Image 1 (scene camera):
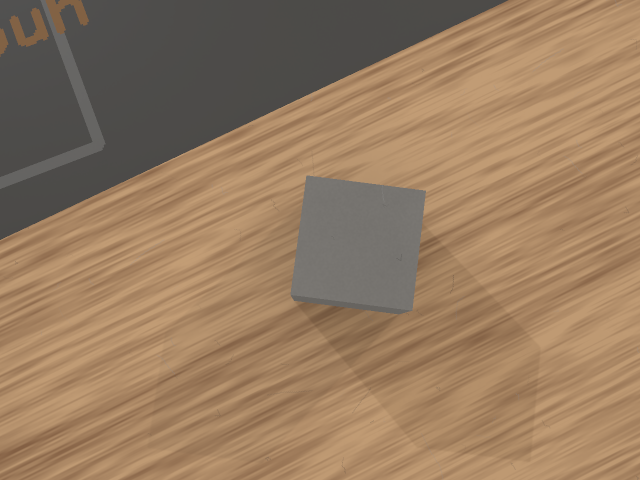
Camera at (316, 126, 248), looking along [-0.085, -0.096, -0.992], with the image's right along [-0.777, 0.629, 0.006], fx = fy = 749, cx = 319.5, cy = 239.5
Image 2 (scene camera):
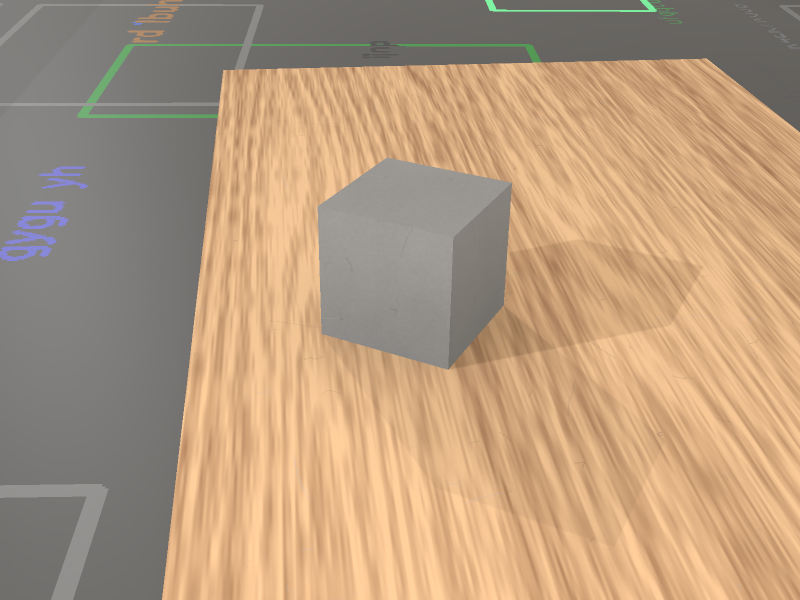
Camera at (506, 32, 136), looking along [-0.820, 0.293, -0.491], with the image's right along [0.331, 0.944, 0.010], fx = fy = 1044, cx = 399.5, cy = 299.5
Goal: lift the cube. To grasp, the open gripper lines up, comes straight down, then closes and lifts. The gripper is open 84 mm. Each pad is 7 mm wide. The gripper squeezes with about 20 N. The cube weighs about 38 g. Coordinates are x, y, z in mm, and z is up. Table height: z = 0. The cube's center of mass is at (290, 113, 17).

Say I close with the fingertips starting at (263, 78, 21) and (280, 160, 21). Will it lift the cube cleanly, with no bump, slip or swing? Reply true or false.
false
